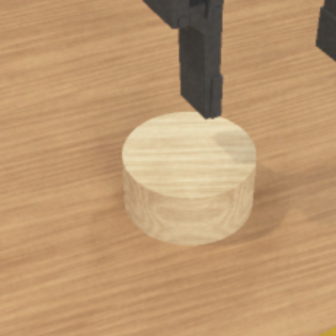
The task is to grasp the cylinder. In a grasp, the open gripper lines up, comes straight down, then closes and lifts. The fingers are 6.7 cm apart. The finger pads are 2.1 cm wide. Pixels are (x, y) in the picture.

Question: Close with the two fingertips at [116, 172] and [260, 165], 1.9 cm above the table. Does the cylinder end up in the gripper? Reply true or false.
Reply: true
